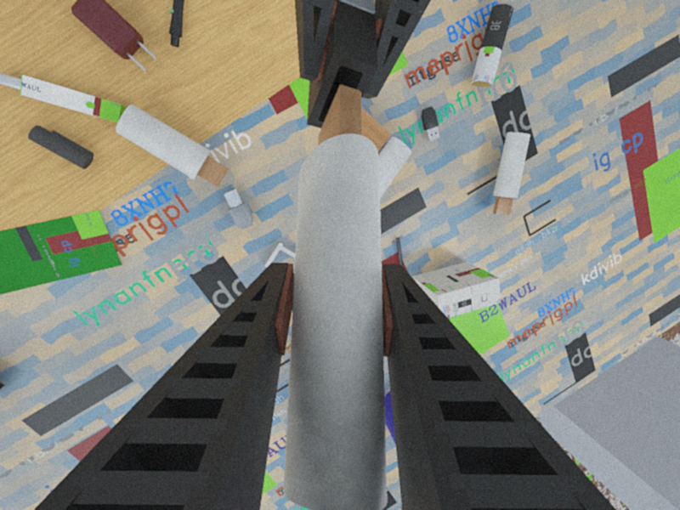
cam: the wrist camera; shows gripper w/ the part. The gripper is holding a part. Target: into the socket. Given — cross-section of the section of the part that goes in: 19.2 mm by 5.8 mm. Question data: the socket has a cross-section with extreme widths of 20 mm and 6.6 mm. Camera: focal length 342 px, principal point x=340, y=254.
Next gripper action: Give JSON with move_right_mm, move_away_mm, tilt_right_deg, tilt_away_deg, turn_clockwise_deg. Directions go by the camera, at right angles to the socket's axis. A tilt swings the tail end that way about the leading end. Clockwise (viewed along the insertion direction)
{"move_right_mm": 0.1, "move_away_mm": 0.1, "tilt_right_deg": 0, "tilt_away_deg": 0, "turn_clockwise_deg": 0}

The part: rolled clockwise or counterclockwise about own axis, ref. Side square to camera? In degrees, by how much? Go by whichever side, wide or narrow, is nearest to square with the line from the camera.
19° clockwise

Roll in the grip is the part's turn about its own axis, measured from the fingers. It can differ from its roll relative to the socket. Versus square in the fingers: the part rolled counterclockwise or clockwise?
clockwise
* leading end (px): x=338, y=113
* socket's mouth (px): x=338, y=98
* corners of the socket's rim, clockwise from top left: x=340, y=65, x=363, y=73, x=337, y=126, x=317, y=120
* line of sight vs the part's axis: 44°
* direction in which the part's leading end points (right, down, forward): [0.01, -0.92, 0.40]
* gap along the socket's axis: 5.7 mm
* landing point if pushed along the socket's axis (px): x=338, y=98
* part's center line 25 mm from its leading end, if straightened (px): x=337, y=189
